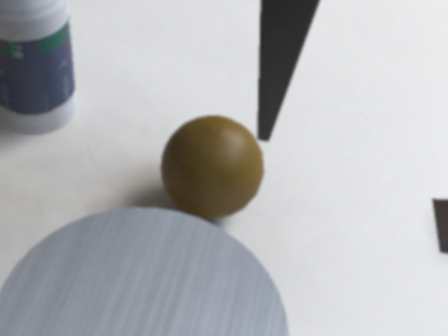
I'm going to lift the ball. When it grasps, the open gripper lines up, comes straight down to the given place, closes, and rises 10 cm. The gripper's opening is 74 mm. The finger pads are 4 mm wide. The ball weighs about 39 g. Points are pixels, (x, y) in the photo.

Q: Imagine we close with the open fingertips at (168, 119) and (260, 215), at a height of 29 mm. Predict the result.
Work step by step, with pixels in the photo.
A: Way in: clear.
The fingers overlap it by 21 mm from their tips.
Width at the pads: 48 mm
Once gripped, the pads press on it about 10° from head-on.
Weight: about 39 g
Center of mass: (212, 167), 2 mm horizontally from the middle of where it's gripped
The pads can hold that.
Answer: It's held firmly, and lifts cleanly.
